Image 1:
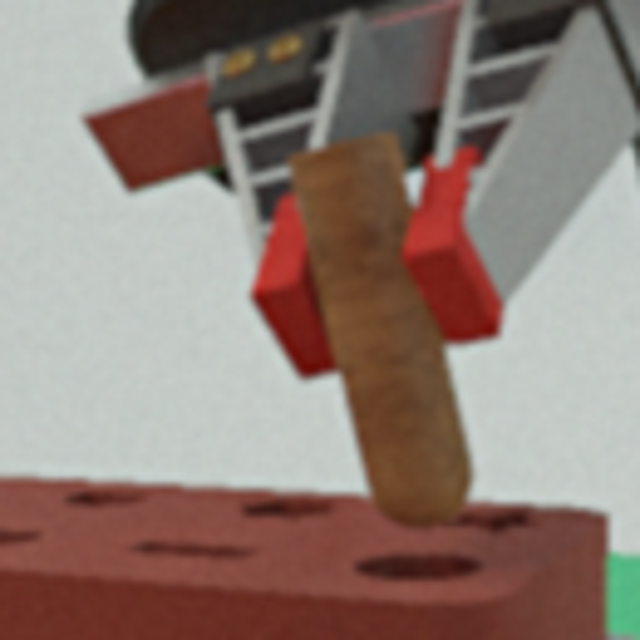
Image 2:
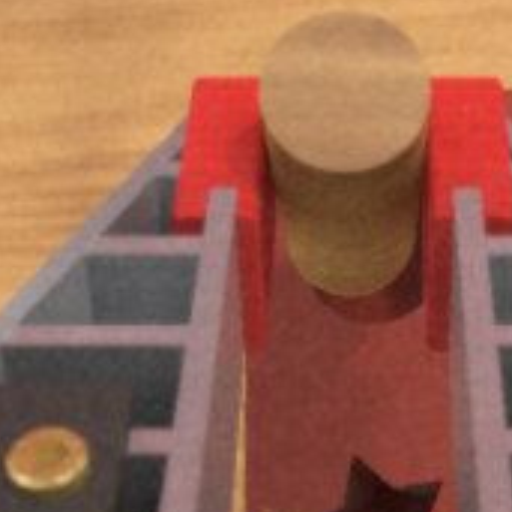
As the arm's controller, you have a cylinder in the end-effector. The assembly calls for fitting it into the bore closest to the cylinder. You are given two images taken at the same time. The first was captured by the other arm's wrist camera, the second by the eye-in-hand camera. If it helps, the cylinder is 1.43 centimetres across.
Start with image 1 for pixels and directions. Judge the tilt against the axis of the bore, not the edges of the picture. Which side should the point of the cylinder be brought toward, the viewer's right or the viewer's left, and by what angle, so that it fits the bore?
The viewer's left, 13°
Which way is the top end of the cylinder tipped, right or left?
It's tipped left.
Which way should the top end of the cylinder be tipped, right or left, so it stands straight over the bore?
It should be tipped right.
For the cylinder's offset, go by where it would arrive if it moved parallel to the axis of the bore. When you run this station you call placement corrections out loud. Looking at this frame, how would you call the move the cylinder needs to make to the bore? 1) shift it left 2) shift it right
1
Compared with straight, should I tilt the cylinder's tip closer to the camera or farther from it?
Farther from the camera.
